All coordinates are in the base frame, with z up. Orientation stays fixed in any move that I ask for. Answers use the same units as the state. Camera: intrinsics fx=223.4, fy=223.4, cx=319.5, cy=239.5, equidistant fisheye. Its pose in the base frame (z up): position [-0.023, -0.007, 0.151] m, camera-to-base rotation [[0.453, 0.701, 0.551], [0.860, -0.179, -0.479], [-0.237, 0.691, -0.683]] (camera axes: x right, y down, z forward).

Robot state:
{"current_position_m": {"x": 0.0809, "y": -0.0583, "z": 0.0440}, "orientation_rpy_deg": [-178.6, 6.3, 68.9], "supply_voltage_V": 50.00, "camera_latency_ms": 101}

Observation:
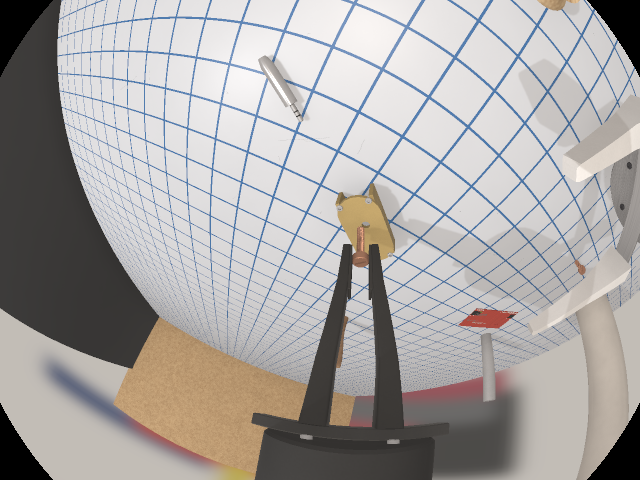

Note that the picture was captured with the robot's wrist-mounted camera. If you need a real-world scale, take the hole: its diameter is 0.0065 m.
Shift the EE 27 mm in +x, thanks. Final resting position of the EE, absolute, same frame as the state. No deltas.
{"x": 0.1079, "y": -0.0583, "z": 0.0440}
